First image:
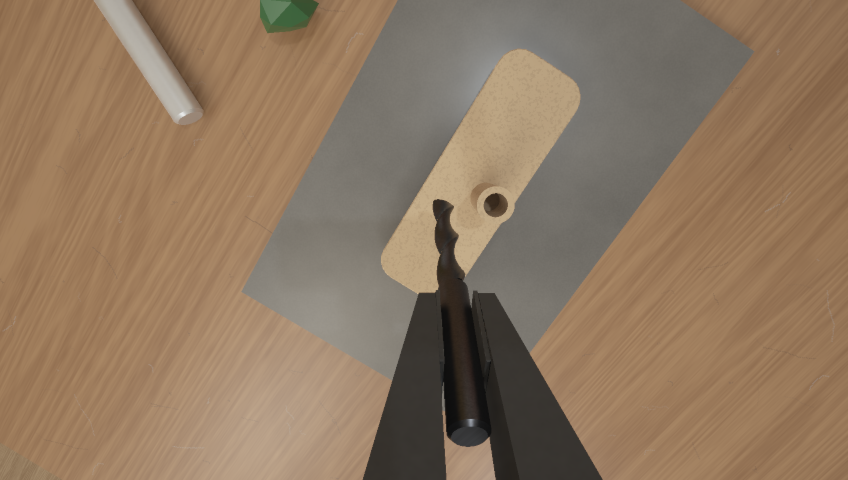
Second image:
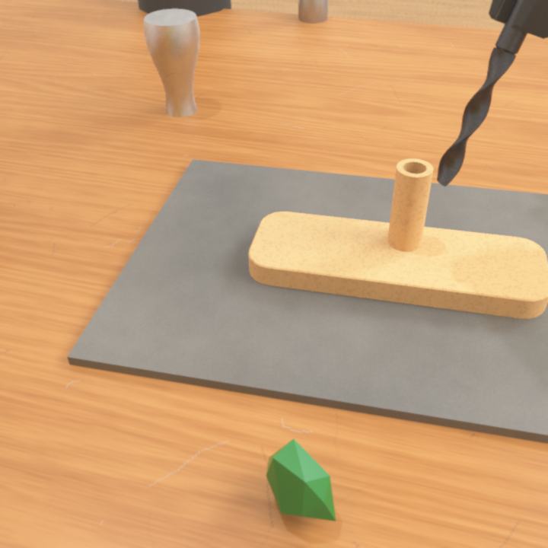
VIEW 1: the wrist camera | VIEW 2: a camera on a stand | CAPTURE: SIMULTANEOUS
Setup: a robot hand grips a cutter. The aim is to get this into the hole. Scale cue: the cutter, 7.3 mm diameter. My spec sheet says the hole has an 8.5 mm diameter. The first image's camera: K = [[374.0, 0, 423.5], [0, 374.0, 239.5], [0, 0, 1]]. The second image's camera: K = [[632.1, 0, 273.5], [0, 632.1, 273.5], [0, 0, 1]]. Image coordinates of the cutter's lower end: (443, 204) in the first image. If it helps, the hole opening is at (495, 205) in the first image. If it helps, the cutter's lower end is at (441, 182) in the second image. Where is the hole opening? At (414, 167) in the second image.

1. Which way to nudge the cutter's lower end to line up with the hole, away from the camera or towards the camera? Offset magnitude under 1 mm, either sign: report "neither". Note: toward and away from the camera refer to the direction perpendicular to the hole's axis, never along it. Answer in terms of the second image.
Away
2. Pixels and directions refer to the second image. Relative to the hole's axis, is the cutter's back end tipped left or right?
Right
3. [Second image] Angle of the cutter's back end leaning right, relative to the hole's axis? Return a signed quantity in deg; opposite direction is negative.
16
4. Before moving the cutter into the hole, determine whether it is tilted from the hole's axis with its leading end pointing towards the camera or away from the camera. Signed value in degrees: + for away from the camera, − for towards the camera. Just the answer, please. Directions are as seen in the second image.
-15
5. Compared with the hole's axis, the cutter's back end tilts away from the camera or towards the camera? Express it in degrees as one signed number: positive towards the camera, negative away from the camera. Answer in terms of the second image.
-15
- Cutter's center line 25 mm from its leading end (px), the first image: (447, 244)
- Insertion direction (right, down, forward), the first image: [0.05, -0.19, 0.98]
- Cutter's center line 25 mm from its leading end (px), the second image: (475, 112)
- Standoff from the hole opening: 5 mm
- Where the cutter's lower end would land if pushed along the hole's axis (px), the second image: (439, 193)
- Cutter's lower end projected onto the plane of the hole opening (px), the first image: (443, 203)
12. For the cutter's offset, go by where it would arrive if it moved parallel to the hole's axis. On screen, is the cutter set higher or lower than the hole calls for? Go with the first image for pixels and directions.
higher
